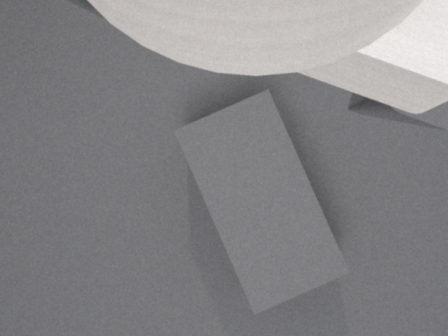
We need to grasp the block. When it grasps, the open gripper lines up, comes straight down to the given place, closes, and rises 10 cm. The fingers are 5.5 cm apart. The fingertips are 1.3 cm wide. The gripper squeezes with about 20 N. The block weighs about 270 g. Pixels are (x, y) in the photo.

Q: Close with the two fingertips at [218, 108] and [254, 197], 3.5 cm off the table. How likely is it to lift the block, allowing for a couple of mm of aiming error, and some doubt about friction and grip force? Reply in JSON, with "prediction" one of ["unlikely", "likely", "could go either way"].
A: {"prediction": "unlikely"}
